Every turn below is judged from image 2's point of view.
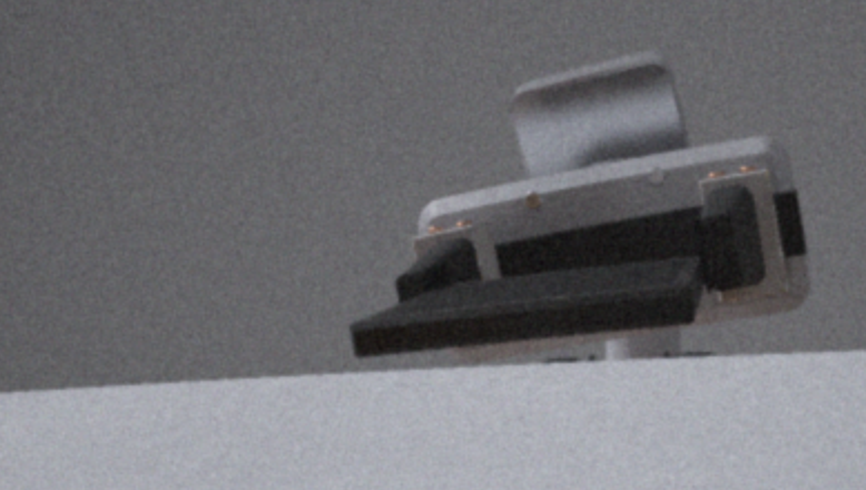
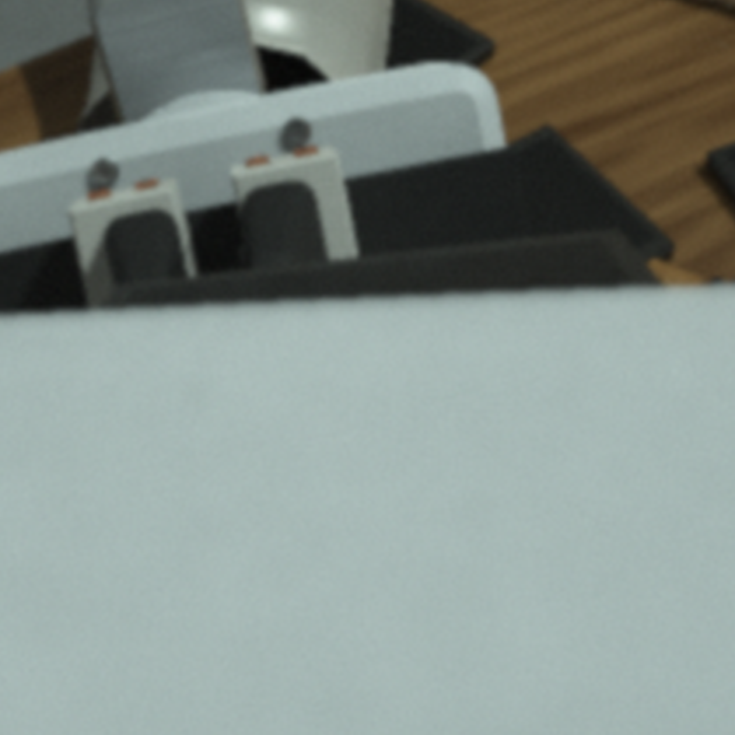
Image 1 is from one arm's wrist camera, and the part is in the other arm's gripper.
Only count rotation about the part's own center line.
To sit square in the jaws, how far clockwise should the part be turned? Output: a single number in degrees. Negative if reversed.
4
